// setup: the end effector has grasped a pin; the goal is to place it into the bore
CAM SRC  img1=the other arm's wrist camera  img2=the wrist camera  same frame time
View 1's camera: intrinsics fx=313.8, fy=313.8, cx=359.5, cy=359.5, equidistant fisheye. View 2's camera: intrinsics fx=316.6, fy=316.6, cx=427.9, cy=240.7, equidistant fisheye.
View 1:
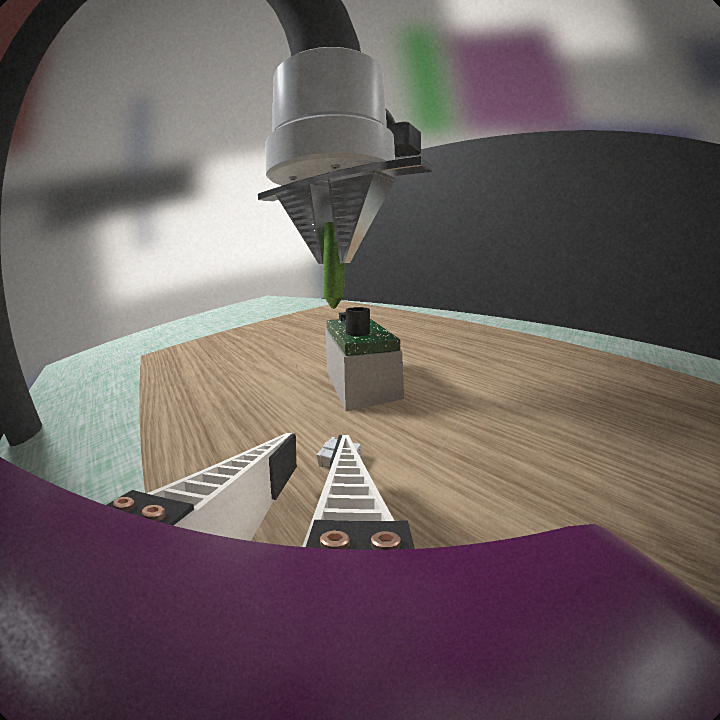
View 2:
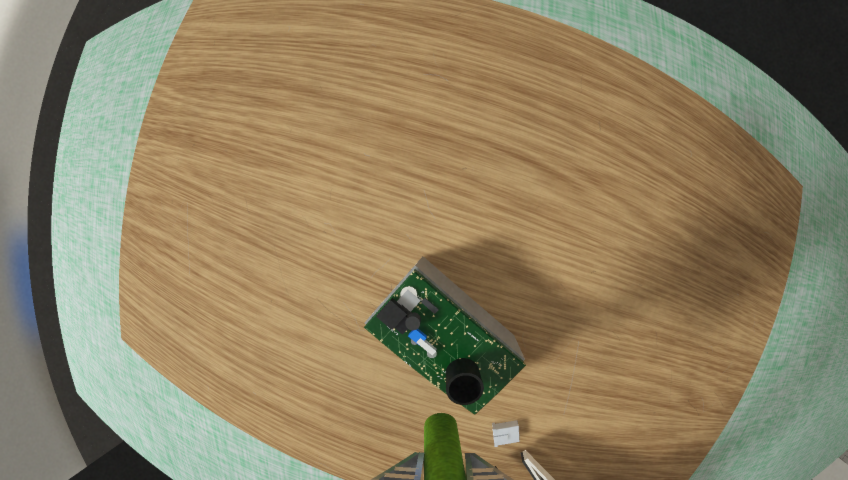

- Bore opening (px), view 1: (357, 309)
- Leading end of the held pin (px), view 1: (333, 308)
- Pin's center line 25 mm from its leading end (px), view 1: (334, 270)
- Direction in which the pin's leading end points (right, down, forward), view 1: [-0.03, 0.94, 0.35]
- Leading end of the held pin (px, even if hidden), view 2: (439, 416)
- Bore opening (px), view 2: (464, 389)
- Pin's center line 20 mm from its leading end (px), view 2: (441, 441)
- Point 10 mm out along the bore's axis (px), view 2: (466, 400)
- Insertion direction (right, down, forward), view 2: [0.03, -0.02, 1.00]
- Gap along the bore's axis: 1.6 mm
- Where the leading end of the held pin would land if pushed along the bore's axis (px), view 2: (439, 414)
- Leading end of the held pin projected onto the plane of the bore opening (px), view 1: (333, 310)
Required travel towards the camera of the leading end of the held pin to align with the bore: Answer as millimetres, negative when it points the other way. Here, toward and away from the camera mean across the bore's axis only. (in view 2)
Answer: 12.0
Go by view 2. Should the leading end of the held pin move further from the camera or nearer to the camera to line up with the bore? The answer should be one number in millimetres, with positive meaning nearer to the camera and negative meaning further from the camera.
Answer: 12.0
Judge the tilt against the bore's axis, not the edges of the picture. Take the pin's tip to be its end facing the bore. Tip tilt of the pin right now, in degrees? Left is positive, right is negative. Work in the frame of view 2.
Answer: +2°
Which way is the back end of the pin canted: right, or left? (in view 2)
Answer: It's canted right.
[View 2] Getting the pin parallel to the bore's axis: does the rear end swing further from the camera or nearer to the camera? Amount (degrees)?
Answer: 0°
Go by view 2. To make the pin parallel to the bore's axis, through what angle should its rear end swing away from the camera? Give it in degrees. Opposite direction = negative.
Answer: 0
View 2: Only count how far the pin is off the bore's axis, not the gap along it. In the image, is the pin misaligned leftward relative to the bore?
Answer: Yes
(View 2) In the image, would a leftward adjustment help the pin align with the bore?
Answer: No
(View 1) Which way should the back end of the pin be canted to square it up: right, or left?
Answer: It should be canted left.
